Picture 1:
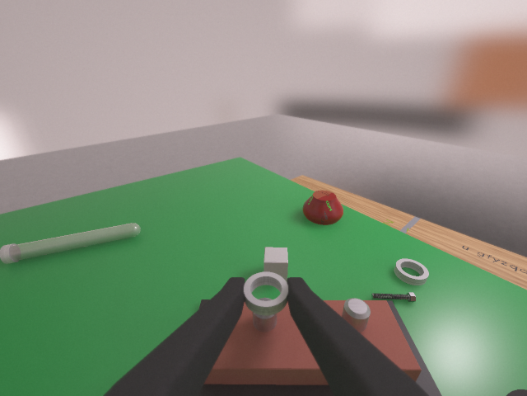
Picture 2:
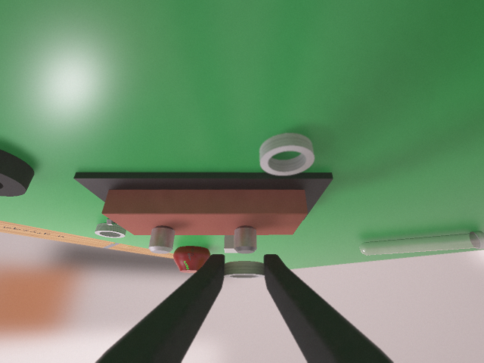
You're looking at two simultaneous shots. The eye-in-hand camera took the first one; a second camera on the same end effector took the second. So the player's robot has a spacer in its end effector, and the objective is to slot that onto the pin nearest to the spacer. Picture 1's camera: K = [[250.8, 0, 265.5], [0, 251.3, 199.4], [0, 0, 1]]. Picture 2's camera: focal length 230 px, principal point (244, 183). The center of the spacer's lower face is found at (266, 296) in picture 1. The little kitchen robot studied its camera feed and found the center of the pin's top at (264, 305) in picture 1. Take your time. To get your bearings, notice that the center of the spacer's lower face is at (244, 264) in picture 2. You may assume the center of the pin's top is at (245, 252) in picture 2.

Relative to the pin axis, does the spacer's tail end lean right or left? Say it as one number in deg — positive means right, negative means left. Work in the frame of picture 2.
-0.2
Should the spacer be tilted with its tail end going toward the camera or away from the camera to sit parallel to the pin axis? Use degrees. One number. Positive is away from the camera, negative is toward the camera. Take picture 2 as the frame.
-0.2
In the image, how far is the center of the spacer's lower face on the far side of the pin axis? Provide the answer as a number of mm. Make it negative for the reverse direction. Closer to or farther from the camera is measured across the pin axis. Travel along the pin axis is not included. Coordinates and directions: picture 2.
0
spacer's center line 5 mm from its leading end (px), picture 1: (266, 290)
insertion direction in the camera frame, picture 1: [0.00, 0.88, 0.47]
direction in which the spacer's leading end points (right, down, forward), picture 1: [0.00, 0.88, 0.47]
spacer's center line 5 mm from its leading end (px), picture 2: (244, 272)
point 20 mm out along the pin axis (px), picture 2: (245, 286)
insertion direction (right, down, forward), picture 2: [0.00, -0.88, 0.47]
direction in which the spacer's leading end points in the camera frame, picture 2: [0.00, -0.88, 0.47]
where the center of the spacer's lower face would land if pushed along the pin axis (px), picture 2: (244, 251)
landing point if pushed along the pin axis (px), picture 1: (266, 305)
